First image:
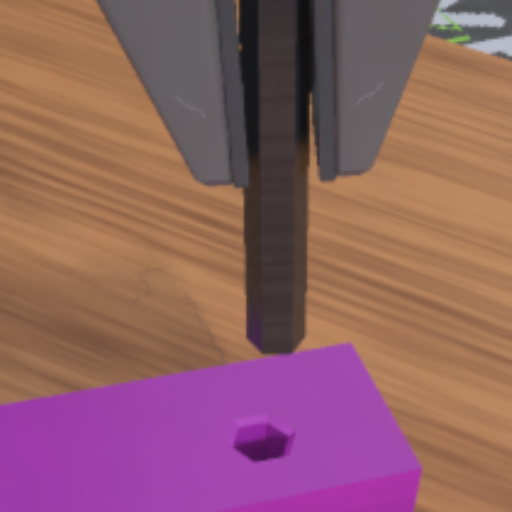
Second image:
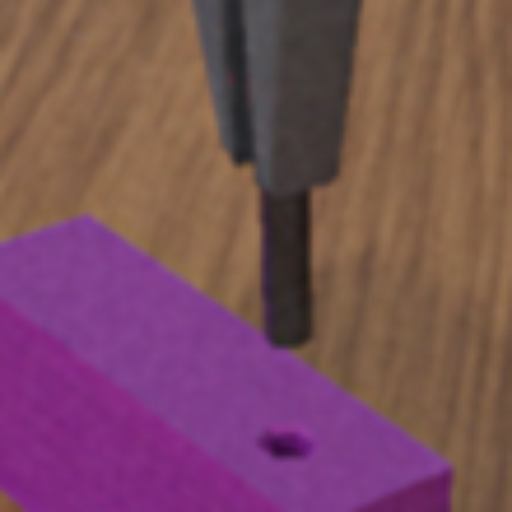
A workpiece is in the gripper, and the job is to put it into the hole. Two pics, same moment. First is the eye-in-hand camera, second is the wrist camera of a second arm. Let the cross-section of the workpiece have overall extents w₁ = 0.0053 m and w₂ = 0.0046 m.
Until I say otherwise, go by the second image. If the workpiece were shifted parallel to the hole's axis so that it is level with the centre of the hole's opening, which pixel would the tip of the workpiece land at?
[285, 445]

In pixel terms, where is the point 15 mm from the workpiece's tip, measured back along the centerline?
[285, 208]

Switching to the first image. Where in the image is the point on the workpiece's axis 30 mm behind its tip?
[275, 31]

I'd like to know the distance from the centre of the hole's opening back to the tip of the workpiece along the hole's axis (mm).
13 mm

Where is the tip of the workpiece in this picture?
[276, 339]

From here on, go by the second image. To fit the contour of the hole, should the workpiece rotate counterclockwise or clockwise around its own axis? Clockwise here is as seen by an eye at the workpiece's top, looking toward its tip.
Counterclockwise

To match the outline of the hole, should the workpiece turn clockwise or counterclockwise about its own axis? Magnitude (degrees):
Counterclockwise, 16 degrees

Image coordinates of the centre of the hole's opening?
[288, 441]

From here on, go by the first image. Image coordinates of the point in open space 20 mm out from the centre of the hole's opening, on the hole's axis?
[273, 271]

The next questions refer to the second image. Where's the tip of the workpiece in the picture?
[288, 340]

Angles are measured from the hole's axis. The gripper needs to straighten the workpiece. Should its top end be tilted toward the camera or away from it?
toward

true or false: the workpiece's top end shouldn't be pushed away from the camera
true

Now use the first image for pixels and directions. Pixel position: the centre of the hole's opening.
[261, 437]

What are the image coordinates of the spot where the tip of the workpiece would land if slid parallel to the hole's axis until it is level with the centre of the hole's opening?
[268, 441]

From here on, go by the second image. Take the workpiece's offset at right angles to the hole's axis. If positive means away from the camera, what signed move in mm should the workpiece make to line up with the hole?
+1 mm

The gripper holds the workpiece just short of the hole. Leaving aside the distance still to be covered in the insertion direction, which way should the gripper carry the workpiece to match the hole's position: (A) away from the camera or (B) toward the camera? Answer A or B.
A

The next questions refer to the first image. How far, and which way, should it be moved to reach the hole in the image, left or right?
1 mm left

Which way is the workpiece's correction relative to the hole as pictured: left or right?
Left
